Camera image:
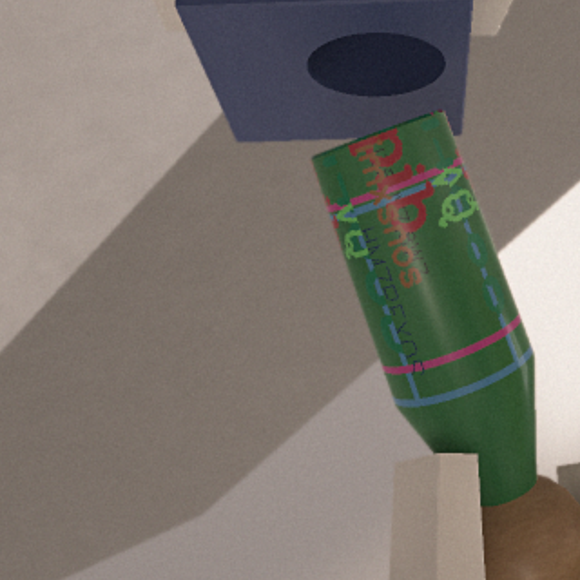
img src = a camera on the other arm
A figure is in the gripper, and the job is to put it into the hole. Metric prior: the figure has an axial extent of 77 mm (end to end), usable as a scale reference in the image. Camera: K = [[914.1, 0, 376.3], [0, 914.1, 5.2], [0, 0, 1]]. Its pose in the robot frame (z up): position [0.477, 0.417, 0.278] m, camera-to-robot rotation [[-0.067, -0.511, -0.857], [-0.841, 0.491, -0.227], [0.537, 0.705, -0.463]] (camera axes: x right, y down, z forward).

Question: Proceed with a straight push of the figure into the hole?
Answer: No. Tilt the figure's rear end 19° to the left and 22° nearer to the camera, pivoting on its leading end. Then push it straight in.
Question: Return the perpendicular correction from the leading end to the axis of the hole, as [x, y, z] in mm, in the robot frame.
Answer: [-0.1, -0.1, 0.1]
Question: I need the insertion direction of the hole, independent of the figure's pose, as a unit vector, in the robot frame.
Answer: [0.00, -0.53, -0.85]
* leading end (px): (376, 133)
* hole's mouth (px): (376, 66)
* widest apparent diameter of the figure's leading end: 136 px
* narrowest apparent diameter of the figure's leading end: 3 px
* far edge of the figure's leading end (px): (368, 137)
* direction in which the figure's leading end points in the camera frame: [-0.34, -0.93, 0.15]
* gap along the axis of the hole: 12.3 mm
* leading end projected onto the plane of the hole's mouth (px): (375, 66)
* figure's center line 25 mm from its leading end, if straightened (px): (379, 288)
